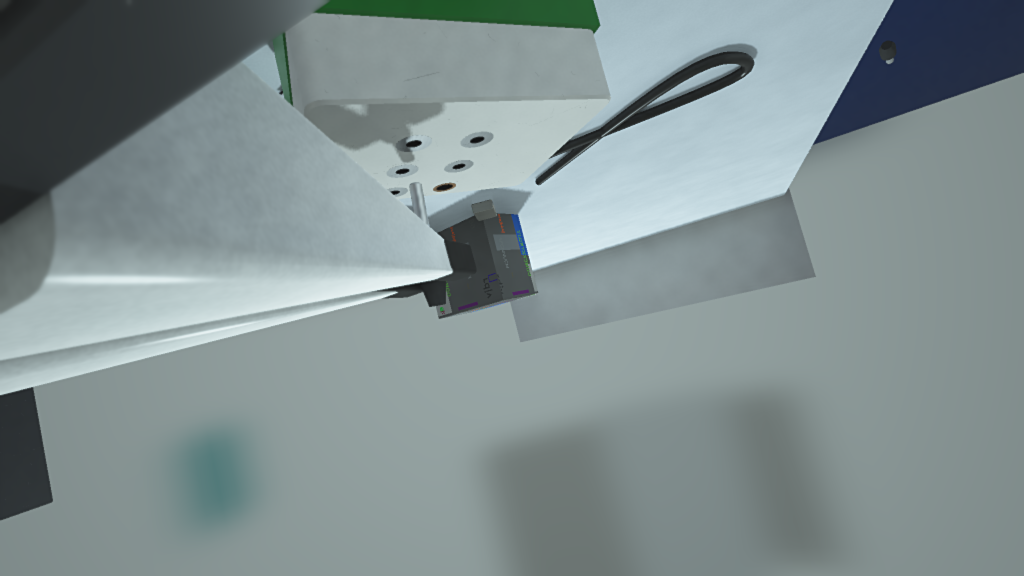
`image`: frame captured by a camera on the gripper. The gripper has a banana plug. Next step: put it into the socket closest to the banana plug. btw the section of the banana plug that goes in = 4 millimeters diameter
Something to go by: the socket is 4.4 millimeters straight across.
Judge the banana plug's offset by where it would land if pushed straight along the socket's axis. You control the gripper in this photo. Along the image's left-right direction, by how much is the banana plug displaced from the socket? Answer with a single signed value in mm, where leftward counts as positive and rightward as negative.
-3 mm

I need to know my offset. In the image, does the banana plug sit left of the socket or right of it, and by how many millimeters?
Right of it, 3 mm

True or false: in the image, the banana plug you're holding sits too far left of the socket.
False

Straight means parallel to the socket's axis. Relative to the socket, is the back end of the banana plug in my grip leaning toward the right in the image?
No

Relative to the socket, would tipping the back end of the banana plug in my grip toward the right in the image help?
Yes

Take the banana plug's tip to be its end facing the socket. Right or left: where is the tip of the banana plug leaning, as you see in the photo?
right

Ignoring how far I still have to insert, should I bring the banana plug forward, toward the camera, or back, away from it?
I should bring it back.

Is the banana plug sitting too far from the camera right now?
No

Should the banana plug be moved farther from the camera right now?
Yes

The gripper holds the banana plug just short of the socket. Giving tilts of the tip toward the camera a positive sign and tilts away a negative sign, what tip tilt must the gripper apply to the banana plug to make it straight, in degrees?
-6°
